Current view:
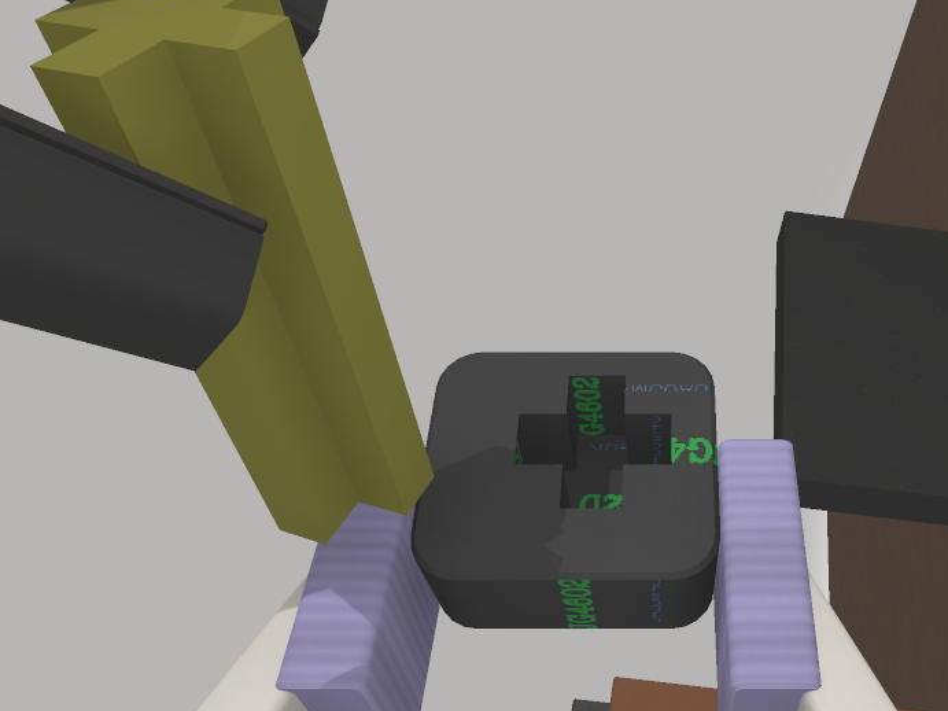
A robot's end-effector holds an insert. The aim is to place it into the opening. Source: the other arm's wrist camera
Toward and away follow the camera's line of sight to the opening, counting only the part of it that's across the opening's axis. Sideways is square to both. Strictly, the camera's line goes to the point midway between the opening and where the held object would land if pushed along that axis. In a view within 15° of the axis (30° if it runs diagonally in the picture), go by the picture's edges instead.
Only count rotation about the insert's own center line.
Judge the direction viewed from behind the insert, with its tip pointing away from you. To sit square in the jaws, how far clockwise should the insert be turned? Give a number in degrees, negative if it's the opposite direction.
-20
